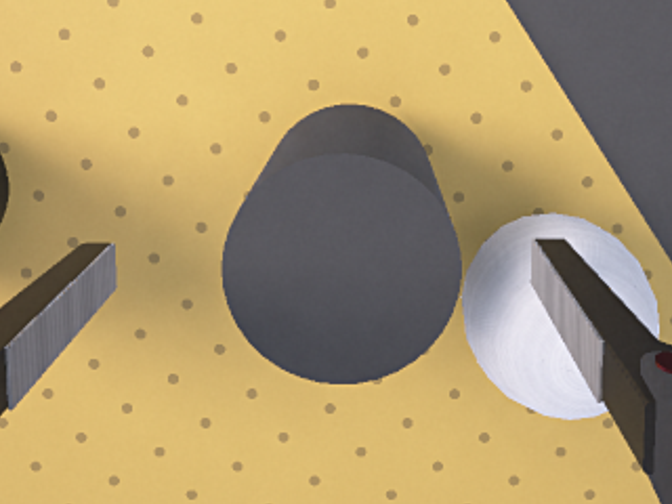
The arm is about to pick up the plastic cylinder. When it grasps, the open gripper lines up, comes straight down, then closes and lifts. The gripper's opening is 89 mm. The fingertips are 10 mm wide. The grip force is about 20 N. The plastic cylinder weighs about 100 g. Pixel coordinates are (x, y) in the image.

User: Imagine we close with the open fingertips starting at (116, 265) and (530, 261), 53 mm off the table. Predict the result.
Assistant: It's held firmly, and lifts cleanly.
